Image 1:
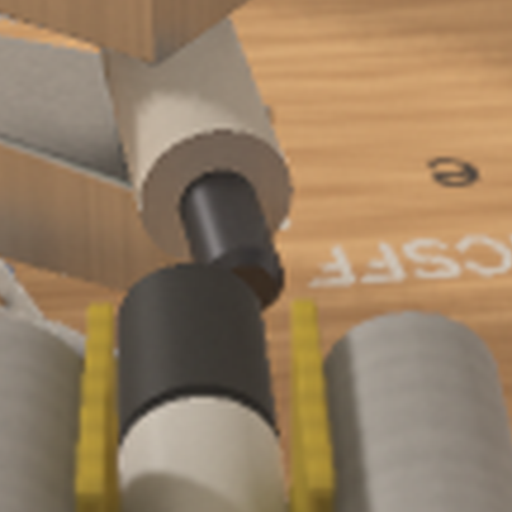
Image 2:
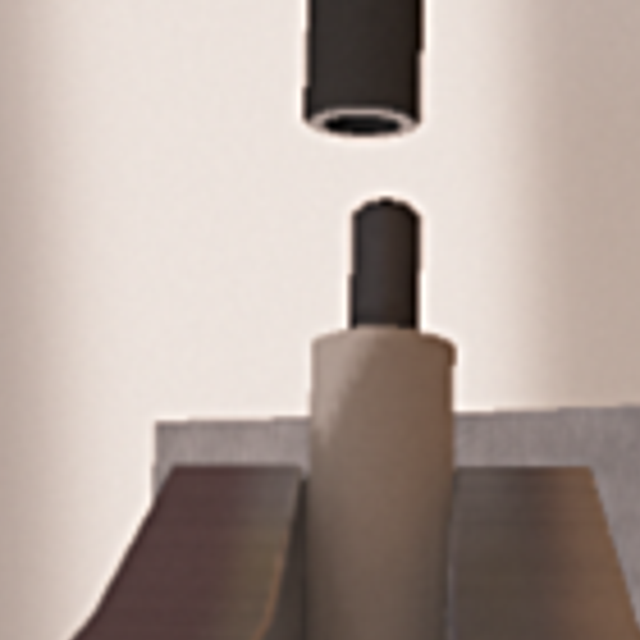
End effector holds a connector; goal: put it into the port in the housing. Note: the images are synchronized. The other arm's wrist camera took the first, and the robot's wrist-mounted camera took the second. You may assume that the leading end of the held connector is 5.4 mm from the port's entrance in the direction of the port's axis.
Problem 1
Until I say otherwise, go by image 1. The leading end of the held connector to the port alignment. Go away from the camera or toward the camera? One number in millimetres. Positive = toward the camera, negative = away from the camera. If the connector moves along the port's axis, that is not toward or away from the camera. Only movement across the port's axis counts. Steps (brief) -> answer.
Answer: Image 1: tip at [245, 290], port at [189, 321]
Image 2: tip at [386, 206], port at [362, 124]
Let g be the gap along the axis, d the offset away from image 1's camera, and s the offset to the right in image 1
s ≈ 3.7 mm
In image 1 it looks 1.7 mm out along the axis: 0.59 g - 0.81 d + 0.02 s = 1.7
In image 2 it looks 6.2 mm out along the axis: 0.96 g - 0.01 d + 0.29 s = 6.2
Solving: g = 5.4 mm, d = 1.9 mm
So: 1.9

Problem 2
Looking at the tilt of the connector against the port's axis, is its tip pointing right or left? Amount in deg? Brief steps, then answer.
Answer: Tip at [245, 290]
30 mm back along its center line: [174, 66]
If it were straight, that would be at [218, 63]
The difference has a component of 43.6 px left
At about 12.98 px/mm, that's 43.6 / 12.98 = 3.4 mm
Its back end leans asin(3.4 / 30) = 7° that way, so its tip points right
So: right, 7°

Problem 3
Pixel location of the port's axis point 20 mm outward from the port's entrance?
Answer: [176, 150]

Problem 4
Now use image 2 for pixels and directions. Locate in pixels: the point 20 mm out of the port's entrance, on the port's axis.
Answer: [357, 392]

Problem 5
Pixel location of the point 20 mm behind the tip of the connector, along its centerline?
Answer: [381, 466]

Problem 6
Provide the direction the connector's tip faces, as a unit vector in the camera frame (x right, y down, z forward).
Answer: [0.00, -0.96, 0.26]

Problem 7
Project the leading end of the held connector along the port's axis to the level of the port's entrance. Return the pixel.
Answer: [387, 138]

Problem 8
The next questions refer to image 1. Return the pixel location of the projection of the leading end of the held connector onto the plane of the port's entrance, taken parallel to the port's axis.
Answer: [251, 341]

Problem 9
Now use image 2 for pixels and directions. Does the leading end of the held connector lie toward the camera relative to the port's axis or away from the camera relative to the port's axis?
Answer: away

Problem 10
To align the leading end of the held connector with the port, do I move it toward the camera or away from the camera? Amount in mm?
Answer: toward, 3.6 mm

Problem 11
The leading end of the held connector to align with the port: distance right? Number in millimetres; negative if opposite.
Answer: -2.0

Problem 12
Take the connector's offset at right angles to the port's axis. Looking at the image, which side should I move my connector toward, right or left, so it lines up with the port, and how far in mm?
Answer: Left, 2.0 mm
